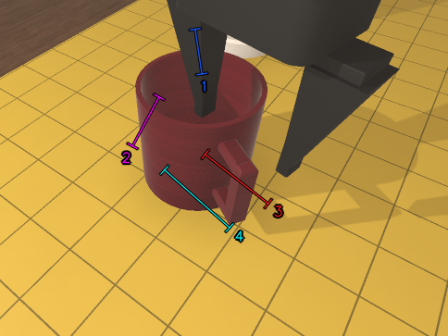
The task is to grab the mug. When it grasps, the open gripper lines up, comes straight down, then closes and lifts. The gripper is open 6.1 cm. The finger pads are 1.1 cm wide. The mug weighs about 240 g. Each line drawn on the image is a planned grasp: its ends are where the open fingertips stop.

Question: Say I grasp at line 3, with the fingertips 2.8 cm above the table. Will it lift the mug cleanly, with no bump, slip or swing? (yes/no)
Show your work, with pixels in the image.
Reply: Open fingertips: [205, 154] and [268, 203]
Way in: clear.
The fingers overlap it by 5.8 cm from their tips.
Width at the pads: 0.5 cm
Once gripped, the pads press on it about 5° from head-on.
Weight: about 240 g
Center of mass: [200, 142], 3.6 cm horizontally from the middle of where it's gripped
The pads can hold that.
Answer: yes
